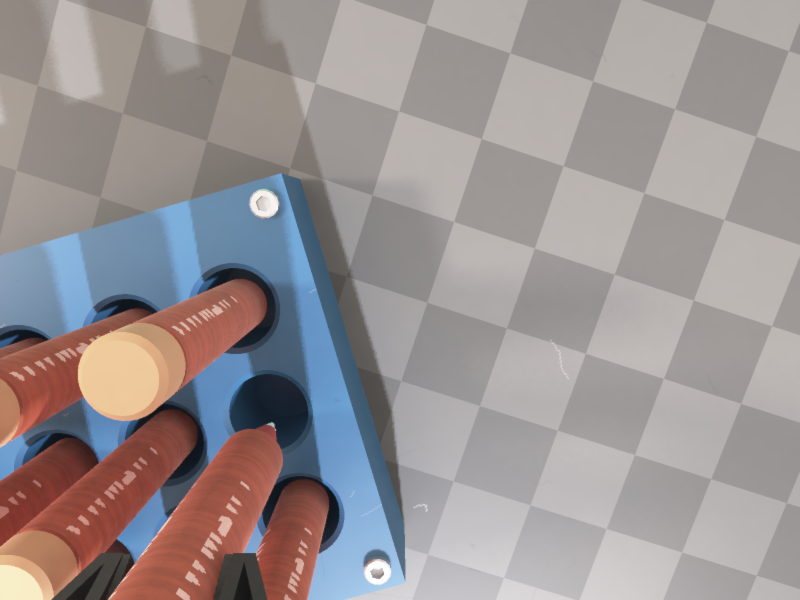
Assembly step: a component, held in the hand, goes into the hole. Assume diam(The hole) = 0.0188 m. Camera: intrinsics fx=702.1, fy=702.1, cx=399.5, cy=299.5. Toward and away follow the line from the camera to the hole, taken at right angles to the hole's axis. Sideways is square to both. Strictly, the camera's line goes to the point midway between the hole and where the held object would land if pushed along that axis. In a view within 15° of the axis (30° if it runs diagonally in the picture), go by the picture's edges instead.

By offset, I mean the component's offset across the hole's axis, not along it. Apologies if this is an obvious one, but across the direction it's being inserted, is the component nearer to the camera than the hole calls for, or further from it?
further

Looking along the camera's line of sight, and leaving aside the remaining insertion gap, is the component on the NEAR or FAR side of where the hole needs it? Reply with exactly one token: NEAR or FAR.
FAR

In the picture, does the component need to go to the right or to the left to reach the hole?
It needs to go to the left.

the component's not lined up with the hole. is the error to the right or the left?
to the right

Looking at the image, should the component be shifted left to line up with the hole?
Yes
